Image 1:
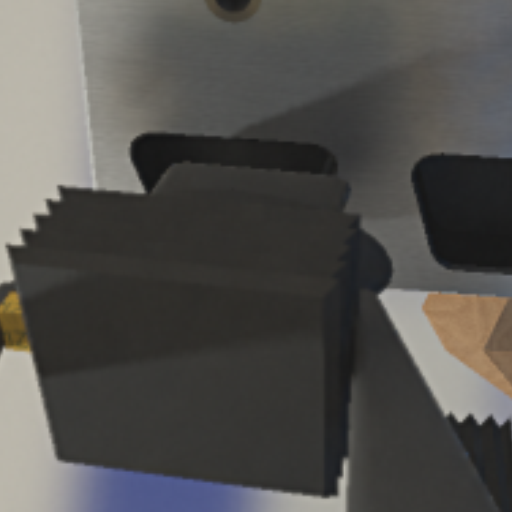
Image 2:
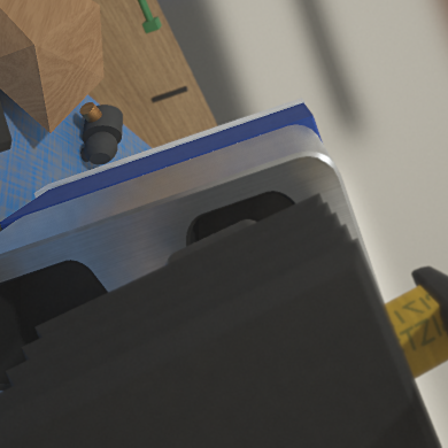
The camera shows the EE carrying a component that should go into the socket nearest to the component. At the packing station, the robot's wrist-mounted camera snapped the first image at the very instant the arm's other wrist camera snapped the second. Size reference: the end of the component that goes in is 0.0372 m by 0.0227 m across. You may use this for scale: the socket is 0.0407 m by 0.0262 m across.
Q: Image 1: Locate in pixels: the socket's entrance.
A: (233,198)
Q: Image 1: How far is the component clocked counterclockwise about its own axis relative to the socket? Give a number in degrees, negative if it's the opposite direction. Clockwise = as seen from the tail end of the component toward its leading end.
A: 3
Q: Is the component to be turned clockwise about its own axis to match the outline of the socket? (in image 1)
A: Yes
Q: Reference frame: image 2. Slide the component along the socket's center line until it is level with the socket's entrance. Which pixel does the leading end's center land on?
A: (228,260)
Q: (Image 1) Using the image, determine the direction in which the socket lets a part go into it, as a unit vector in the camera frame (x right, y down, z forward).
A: [0.03, -0.59, 0.81]
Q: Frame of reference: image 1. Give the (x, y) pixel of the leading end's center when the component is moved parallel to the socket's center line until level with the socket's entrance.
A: (265,200)
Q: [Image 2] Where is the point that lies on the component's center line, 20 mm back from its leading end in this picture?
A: (229,326)
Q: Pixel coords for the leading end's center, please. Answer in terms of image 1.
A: (262,216)
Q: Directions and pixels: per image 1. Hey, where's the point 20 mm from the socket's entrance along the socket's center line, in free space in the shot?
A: (220,250)
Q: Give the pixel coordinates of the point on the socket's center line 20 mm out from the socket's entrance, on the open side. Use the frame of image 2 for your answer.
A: (248,299)
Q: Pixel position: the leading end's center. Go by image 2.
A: (225,275)
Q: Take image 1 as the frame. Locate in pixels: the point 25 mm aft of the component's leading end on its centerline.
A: (228,284)
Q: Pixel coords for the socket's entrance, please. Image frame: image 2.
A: (251,252)
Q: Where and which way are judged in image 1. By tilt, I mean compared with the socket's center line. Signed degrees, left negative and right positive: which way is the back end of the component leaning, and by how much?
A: -8°
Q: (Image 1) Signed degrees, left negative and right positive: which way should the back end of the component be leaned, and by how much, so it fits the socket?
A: +8°
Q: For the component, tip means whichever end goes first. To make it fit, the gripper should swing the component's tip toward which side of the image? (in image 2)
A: Right
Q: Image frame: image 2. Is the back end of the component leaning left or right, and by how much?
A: Right, 7°
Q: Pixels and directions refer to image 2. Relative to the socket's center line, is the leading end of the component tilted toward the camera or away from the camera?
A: Away
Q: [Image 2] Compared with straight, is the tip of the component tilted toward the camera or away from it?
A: The tip is tilted 3° away from the camera.
